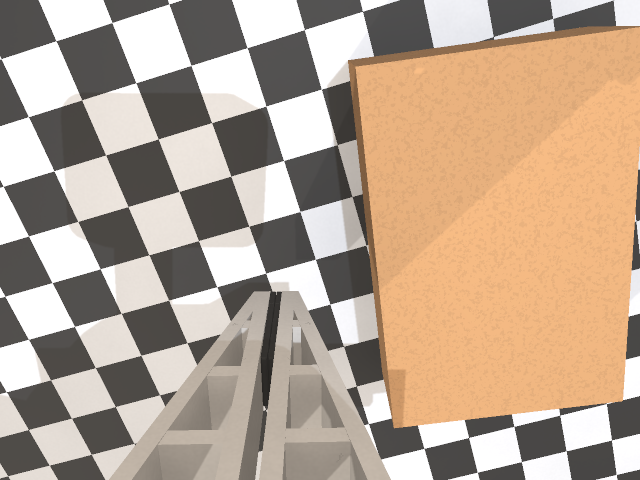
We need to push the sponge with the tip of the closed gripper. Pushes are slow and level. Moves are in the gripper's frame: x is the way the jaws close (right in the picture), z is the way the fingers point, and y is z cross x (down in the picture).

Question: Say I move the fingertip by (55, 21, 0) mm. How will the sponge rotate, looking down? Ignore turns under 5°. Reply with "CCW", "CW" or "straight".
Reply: CCW

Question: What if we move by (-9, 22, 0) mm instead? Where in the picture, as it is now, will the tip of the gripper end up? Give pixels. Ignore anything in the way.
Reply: (246, 383)

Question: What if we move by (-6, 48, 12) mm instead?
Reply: (266, 430)

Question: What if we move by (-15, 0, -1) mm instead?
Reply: (221, 315)
